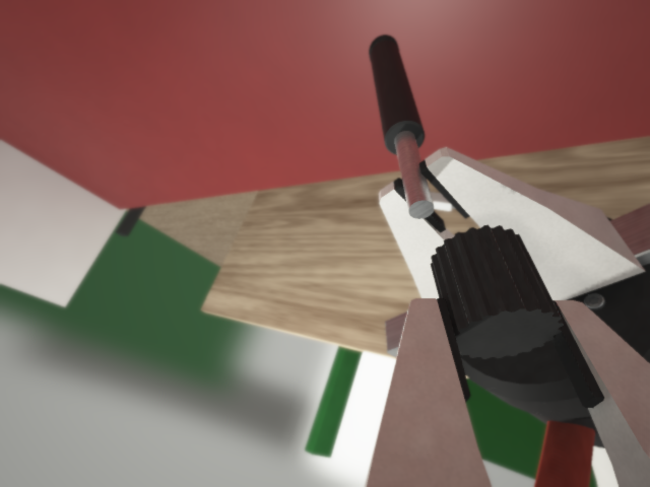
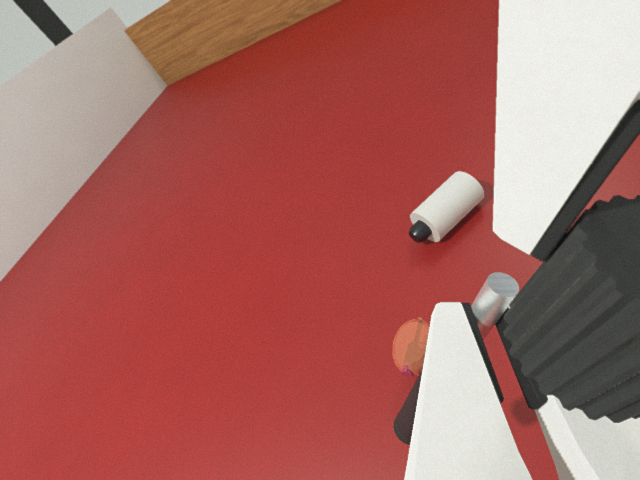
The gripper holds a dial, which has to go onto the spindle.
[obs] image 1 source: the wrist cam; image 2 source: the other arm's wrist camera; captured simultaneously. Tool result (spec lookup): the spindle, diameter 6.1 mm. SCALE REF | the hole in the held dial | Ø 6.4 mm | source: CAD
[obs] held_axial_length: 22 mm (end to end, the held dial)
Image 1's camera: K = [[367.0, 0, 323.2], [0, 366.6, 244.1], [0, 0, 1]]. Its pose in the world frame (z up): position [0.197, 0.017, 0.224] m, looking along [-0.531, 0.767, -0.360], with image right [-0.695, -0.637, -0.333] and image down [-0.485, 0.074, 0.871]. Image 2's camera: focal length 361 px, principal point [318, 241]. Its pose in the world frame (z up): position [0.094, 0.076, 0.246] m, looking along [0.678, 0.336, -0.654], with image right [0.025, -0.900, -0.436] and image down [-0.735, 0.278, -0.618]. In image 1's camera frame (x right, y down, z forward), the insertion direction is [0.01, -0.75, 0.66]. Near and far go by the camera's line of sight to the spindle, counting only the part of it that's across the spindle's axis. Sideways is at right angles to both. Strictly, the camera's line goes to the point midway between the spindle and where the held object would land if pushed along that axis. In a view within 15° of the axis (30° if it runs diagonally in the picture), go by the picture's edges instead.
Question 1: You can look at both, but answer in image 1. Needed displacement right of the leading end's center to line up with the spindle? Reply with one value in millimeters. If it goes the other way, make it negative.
-8.9
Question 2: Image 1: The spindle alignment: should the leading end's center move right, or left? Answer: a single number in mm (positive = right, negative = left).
-8.9
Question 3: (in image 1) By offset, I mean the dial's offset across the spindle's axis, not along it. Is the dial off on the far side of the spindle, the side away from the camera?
Yes
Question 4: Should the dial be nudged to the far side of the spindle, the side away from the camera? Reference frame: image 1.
No
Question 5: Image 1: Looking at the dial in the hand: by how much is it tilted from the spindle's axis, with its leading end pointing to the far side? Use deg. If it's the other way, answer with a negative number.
-1
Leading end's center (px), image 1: [475, 255]
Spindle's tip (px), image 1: [421, 209]
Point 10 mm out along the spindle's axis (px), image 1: [428, 240]
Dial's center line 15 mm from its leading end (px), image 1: [495, 308]
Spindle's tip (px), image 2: [503, 284]
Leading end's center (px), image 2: [576, 346]
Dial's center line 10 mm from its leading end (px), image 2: [618, 314]
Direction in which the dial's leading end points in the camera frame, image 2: [-0.03, 0.66, 0.75]
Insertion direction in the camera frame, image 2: [-0.01, 0.68, 0.74]
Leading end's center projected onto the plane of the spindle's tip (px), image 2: [556, 364]
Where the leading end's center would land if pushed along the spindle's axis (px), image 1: [468, 236]
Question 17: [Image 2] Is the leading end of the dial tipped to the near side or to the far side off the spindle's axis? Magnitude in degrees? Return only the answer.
0 deg
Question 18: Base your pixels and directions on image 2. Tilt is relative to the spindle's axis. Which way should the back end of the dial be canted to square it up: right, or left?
It should be canted left.
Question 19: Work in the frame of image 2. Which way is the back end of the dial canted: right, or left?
It's canted right.
